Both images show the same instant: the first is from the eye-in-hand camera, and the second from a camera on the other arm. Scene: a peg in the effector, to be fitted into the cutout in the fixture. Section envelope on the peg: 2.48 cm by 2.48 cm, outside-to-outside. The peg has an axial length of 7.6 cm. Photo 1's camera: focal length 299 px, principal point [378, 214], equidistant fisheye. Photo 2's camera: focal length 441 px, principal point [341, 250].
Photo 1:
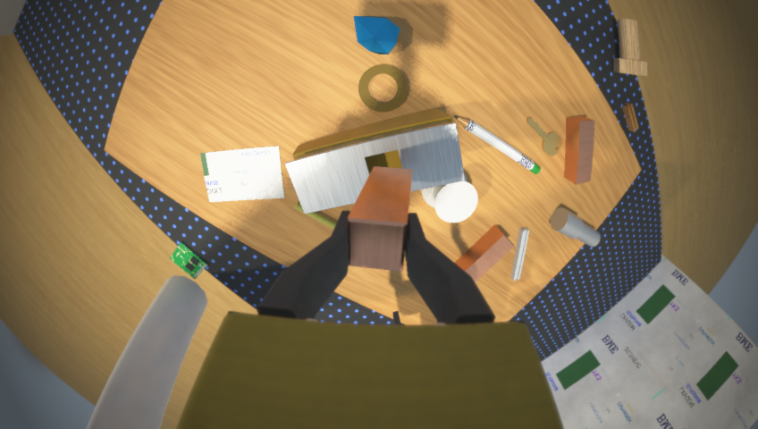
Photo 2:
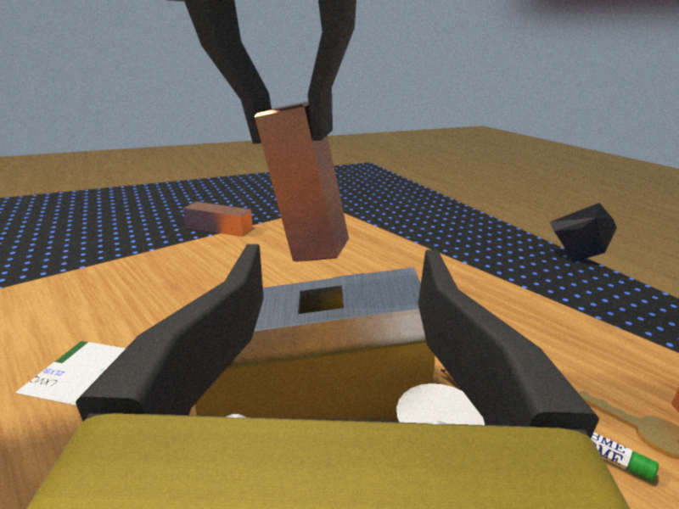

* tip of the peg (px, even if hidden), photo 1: [392, 185]
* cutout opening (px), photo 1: [385, 169]
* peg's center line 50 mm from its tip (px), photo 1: [383, 219]
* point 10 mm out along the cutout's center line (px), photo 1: [384, 173]
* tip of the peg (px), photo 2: [322, 251]
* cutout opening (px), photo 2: [320, 299]
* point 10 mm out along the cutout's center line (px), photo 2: [318, 283]
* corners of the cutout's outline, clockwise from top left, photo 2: [299, 290], [341, 285], [343, 308], [297, 314]
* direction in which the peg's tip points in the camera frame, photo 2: [0.20, 0.91, 0.36]
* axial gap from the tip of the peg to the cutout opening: 30 mm
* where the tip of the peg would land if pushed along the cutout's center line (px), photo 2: [330, 299]
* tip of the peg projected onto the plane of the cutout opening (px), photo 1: [392, 169]
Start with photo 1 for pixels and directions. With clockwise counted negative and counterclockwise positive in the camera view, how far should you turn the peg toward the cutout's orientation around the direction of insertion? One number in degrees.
+16°
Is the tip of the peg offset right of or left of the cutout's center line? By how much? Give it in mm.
right, 6 mm
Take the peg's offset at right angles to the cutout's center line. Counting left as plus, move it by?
6 mm
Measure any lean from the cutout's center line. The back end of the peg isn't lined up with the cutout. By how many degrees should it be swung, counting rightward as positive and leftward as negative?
+5°
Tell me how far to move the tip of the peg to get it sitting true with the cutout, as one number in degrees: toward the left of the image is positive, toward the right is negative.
5°
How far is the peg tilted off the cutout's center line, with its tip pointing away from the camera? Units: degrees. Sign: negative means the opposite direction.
+3
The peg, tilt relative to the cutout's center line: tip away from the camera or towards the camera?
away
